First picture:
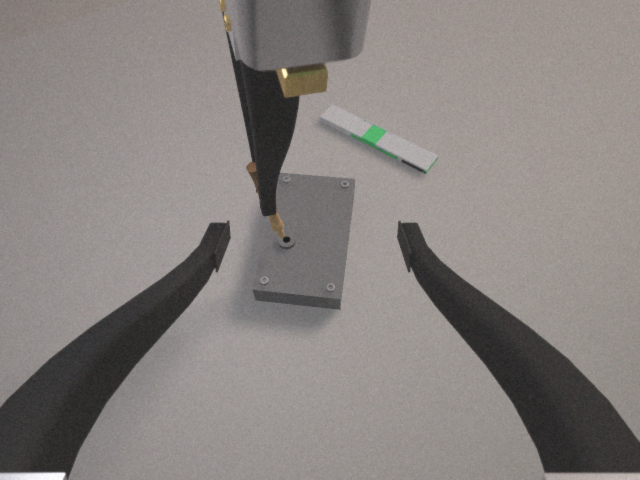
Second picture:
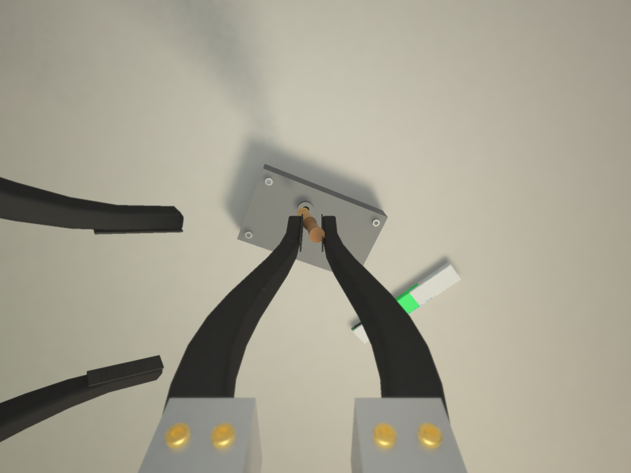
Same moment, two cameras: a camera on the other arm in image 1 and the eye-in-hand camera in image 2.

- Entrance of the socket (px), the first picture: (286,239)
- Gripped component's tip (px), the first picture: (281,235)
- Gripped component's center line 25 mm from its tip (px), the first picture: (269,205)
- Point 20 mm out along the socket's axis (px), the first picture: (283,218)
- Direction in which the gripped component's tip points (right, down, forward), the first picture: [0.18, 0.58, 0.80]
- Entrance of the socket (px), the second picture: (305,209)
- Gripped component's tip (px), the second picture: (301,210)
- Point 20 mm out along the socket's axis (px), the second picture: (306,221)
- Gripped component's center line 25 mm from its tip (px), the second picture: (307,220)
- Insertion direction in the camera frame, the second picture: [-0.07, -0.36, 0.93]
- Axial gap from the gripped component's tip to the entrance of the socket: 8.3 mm
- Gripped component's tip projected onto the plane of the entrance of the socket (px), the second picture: (301,205)
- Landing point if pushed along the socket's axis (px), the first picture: (283,244)
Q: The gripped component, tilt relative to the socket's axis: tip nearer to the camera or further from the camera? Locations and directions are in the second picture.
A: Further
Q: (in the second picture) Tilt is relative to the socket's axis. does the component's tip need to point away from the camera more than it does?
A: no
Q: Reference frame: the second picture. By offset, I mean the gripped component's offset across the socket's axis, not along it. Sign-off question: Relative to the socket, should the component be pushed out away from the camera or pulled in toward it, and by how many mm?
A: Out away from the camera, 2.6 mm
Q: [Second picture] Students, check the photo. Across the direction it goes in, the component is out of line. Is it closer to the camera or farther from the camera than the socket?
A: Closer
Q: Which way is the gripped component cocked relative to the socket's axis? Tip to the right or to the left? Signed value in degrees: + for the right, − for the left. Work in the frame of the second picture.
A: -6
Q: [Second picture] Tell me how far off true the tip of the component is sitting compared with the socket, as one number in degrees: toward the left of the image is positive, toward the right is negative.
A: 6°
